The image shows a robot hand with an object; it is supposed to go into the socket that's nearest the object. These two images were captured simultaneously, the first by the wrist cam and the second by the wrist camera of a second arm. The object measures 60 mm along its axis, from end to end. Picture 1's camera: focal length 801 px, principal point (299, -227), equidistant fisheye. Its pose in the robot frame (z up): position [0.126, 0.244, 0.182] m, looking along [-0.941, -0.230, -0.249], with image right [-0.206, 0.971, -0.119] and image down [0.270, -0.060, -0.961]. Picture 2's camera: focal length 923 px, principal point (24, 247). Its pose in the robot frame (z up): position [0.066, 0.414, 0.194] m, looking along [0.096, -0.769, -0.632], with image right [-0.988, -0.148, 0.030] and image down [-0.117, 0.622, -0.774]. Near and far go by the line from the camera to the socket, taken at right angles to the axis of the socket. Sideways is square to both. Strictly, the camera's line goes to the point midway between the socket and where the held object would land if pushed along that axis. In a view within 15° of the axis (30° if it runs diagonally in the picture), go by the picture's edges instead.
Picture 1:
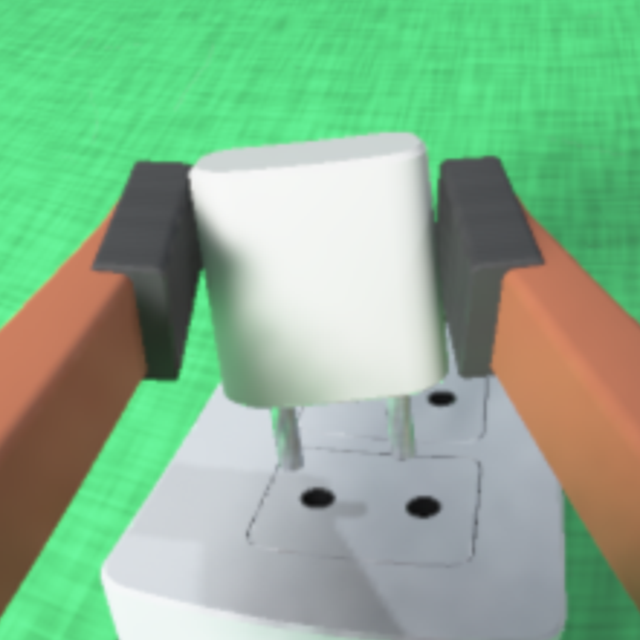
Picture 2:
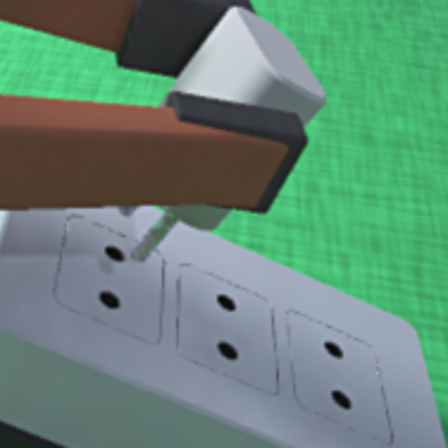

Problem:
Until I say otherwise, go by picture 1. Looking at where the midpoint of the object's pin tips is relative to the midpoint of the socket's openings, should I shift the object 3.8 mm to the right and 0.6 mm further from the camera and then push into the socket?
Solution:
No. Swing the object's tail end 5.1° to the right and 8.1° nearer to the camera, pivoting on its tip. Roll it 12.5° clockwise, as seen from its tail end. Then make that move, and guide it straight in.
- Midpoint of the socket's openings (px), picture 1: (370, 503)
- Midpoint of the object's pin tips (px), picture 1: (347, 462)
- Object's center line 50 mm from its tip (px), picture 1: (314, 212)
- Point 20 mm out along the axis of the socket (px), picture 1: (370, 429)
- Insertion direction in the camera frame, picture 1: [0.04, 0.99, -0.11]
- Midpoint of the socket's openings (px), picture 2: (112, 276)
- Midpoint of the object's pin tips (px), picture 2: (130, 234)
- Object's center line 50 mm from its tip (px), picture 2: (251, 85)
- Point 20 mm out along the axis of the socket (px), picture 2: (147, 224)
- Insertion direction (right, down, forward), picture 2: [-0.39, 0.68, 0.62]
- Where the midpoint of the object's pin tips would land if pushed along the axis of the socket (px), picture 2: (109, 265)
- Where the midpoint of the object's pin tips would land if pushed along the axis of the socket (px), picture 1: (348, 506)
